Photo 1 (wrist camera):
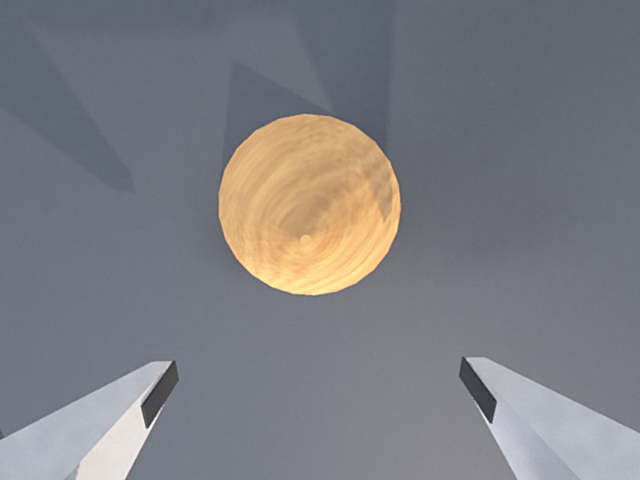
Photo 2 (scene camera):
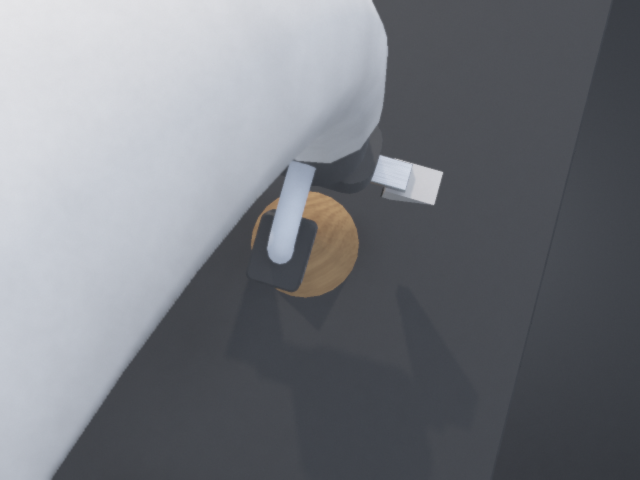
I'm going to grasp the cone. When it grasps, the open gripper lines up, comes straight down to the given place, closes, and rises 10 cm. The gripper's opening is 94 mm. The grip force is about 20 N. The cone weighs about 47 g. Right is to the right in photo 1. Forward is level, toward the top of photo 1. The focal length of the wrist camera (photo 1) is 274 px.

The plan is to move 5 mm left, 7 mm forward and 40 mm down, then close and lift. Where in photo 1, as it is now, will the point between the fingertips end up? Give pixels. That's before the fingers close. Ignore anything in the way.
[307, 293]

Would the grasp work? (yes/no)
no
